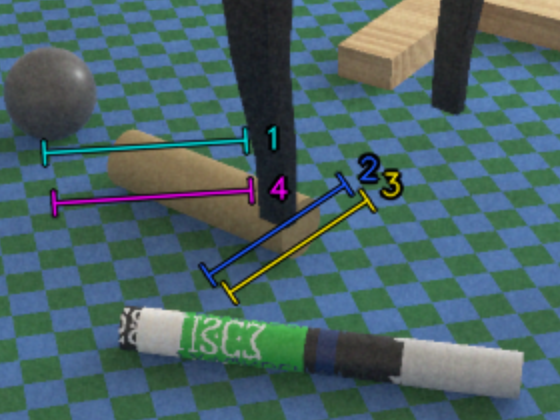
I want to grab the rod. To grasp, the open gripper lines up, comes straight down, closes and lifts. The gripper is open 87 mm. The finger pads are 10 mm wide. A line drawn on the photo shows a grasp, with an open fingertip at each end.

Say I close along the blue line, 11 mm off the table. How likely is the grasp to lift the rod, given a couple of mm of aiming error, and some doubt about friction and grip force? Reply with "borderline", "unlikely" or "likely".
likely
